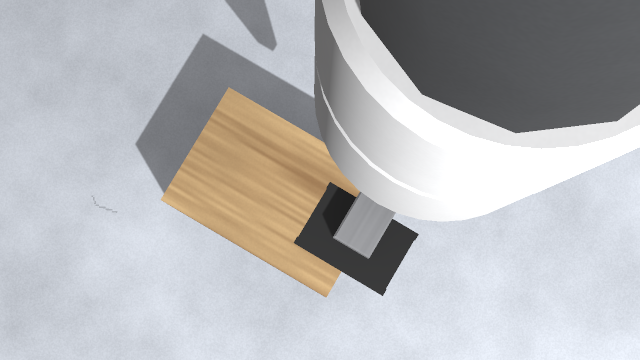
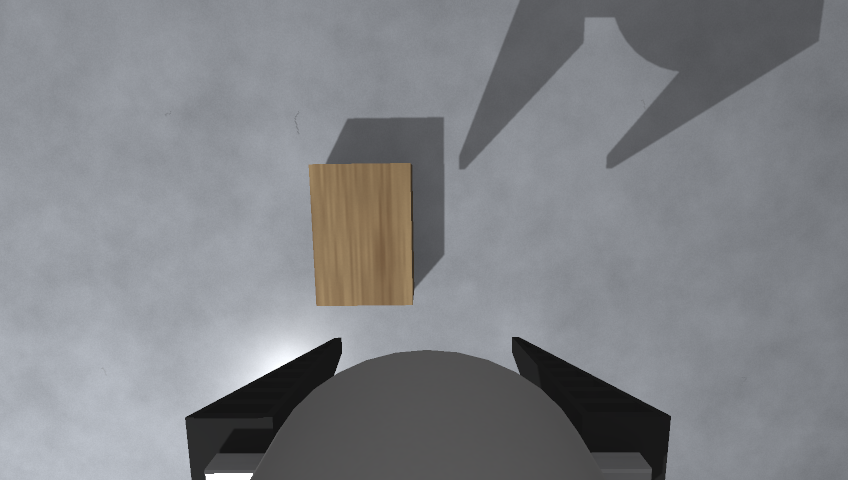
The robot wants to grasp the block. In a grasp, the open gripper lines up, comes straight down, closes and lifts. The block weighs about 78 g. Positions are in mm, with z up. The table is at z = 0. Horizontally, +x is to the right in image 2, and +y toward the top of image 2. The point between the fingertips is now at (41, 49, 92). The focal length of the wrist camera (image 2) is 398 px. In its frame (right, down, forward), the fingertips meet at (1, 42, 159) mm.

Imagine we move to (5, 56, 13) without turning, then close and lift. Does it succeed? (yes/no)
yes
